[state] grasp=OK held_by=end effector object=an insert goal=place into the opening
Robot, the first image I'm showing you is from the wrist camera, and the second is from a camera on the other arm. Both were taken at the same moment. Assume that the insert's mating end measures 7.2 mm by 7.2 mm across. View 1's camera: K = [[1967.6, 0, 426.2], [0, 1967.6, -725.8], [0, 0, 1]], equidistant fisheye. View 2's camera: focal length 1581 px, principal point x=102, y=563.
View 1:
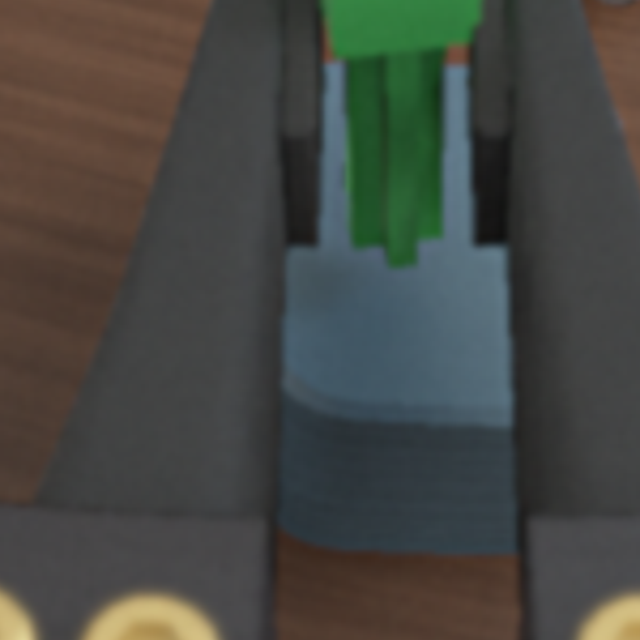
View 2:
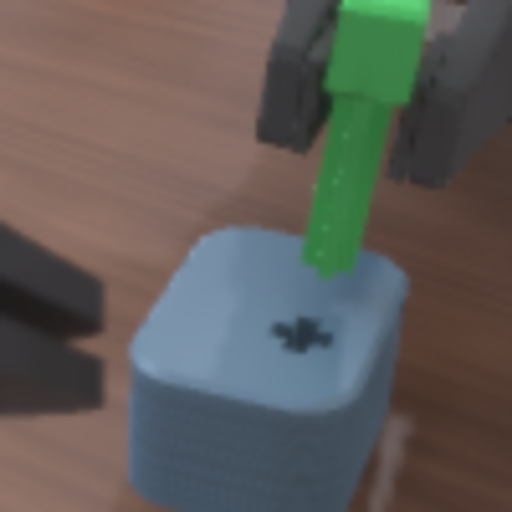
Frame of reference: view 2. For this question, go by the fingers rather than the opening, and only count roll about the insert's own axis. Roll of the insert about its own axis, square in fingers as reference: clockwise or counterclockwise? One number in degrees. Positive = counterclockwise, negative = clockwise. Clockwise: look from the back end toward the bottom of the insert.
10
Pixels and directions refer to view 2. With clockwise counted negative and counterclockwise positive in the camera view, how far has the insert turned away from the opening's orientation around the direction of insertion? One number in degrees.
+10°
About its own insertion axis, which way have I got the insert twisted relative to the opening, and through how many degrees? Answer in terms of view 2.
Counterclockwise, through 10 degrees.
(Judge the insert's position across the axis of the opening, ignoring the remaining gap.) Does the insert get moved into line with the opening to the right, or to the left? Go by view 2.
left
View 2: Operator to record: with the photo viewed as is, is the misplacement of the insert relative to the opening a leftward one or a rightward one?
Rightward
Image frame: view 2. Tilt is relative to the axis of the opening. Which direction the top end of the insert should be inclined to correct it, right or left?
It should be inclined to the left.
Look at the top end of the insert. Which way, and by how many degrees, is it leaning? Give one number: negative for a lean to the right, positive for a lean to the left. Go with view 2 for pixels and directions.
-5°
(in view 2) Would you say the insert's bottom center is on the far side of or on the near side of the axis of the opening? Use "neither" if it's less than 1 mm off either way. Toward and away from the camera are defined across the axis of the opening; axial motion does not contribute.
far side
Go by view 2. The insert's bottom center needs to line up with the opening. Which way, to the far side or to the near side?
near side
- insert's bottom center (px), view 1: x=395, y=233
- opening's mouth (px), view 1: x=392, y=178
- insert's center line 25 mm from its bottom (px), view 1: x=394, y=17
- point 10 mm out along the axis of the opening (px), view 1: x=403, y=100
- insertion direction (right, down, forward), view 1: [-0.10, 0.92, 0.39]
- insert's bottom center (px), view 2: x=327, y=264
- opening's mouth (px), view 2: x=301, y=334
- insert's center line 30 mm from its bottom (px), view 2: x=375, y=51
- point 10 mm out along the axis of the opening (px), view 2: x=308, y=268
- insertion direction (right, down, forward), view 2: [0.00, 0.74, 0.68]
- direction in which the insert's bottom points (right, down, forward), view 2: [-0.09, 0.72, 0.69]
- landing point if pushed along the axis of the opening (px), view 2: x=323, y=295
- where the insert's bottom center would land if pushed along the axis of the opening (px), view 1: x=389, y=270
